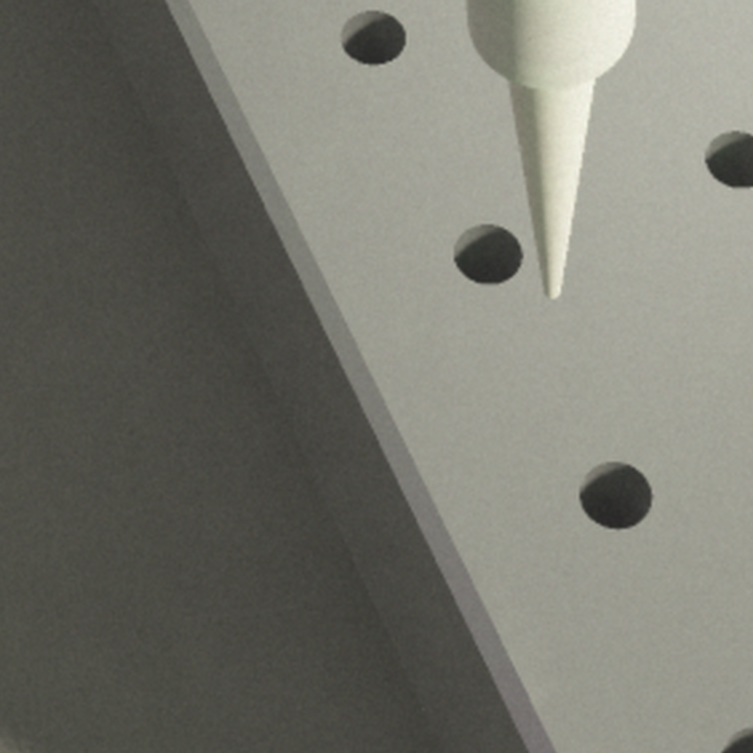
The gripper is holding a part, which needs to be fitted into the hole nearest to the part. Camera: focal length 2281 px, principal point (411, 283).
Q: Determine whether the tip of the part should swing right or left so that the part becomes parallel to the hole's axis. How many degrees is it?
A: Left, 4°
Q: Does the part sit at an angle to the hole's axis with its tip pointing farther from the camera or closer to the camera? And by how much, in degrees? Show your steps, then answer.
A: Tip at (551, 291)
30 mm back along its center line: (551, 92)
If it were straight, that would be at (595, 57)
The difference has a component of 41.4 px closer to the camera
At about 13.56 px/mm, that's 41.4 / 13.56 = 3.1 mm
Its rear end leans asin(3.1 / 30) = 6° that way, so its tip points farther from the camera
Answer: Farther, 6°
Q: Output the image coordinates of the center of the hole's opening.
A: (615, 495)
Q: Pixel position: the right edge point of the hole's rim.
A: (651, 504)
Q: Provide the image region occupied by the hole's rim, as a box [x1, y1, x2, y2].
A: [579, 461, 652, 529]
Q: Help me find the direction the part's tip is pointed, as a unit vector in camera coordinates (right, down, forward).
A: [0.06, 0.41, 0.91]
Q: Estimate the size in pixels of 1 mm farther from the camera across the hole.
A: 10.5
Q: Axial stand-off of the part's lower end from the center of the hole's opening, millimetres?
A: 36.4 mm
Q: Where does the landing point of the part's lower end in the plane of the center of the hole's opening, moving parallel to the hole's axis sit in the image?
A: (514, 491)
